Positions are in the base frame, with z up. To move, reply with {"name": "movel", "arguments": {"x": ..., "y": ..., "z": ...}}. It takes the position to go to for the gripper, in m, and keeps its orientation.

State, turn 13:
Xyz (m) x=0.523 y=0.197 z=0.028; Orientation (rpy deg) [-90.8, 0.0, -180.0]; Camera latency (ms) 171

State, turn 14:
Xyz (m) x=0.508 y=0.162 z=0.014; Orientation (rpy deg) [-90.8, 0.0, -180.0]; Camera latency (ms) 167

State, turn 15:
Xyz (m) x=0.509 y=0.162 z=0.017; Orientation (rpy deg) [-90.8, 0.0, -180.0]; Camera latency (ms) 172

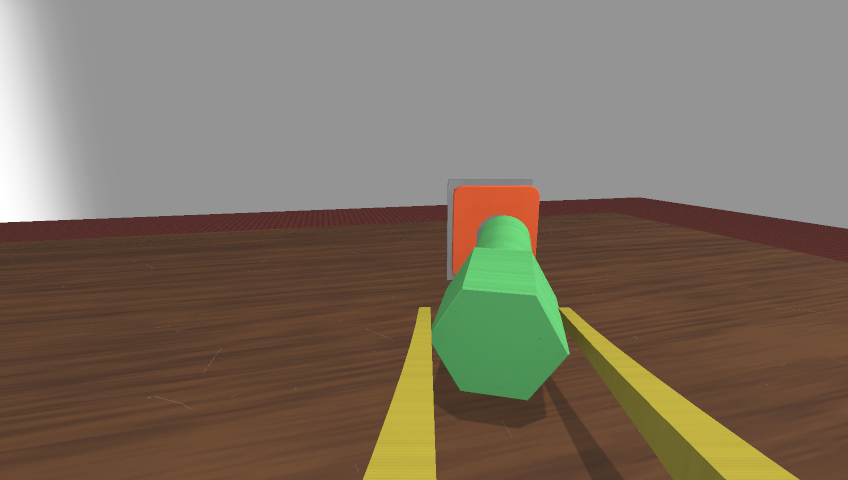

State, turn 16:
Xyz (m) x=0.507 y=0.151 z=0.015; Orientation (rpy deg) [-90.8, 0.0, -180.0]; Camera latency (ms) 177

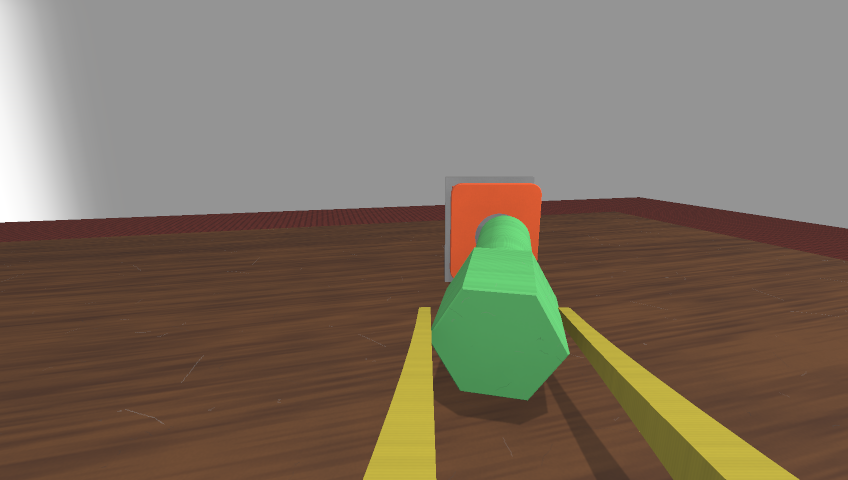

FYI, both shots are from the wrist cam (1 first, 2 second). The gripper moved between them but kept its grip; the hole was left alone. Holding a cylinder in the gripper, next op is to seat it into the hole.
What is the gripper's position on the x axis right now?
0.507
